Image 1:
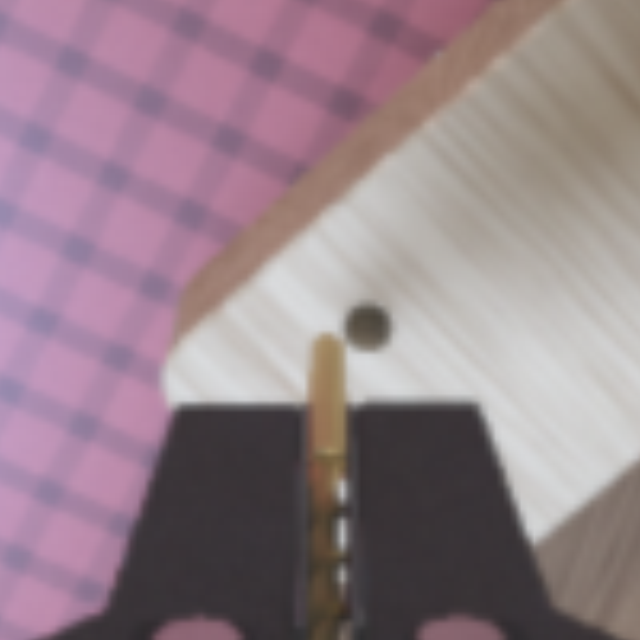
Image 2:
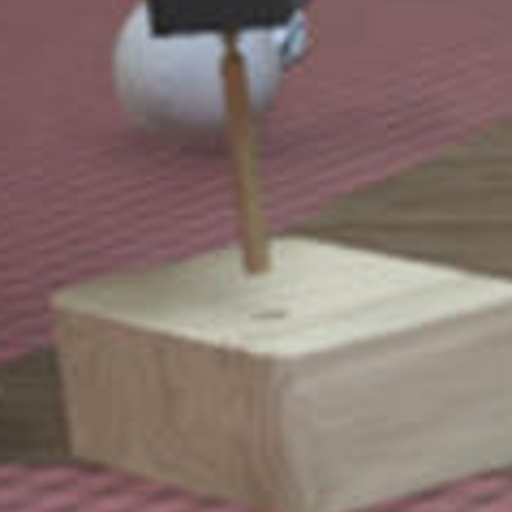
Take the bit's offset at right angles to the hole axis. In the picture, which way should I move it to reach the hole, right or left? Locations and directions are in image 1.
right
